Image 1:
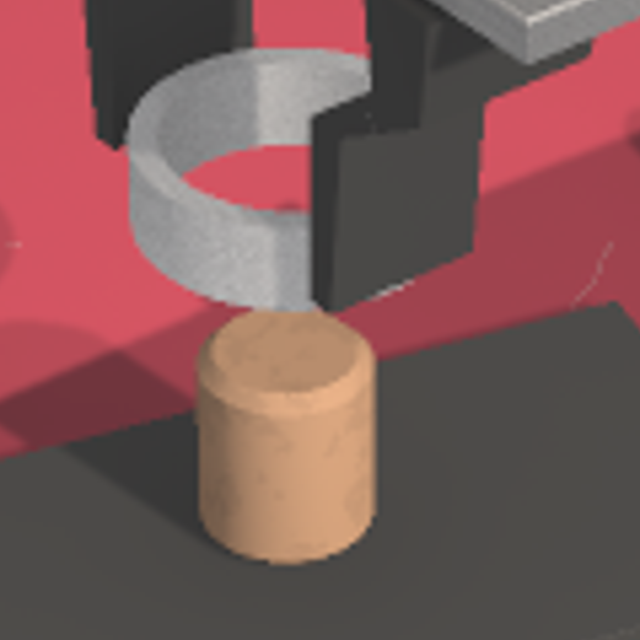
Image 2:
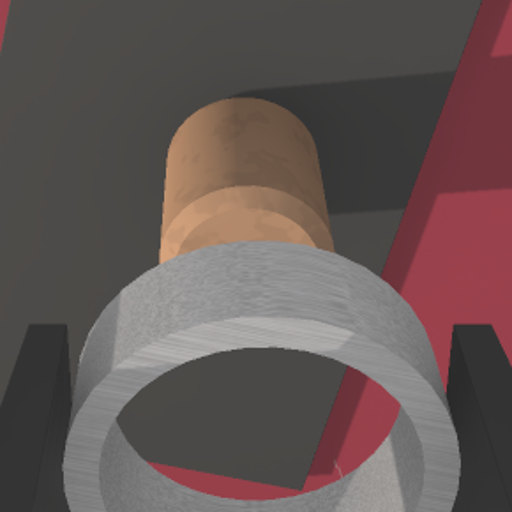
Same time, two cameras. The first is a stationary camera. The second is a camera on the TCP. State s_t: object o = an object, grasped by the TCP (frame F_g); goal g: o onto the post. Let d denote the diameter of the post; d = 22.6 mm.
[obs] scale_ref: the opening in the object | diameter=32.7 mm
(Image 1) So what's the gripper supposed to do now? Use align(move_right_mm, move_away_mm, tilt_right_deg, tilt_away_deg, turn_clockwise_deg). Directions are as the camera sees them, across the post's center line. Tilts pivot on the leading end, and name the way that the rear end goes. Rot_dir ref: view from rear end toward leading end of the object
align(-1.0, -1.3, 0, 0, 0)
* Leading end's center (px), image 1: [292, 218]
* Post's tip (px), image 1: [285, 349]
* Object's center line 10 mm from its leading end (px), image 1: [291, 151]
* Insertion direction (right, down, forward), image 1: [-0.07, 0.76, 0.65]
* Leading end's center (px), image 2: [256, 389]
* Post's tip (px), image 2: [247, 270]
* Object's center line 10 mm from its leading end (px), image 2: [260, 460]
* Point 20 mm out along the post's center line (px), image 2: [253, 383]
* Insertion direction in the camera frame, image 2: [0.00, -0.37, 0.93]
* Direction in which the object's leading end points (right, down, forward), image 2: [0.00, -0.37, 0.93]
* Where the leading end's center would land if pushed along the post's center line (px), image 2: [250, 280]
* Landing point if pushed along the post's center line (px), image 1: [292, 343]
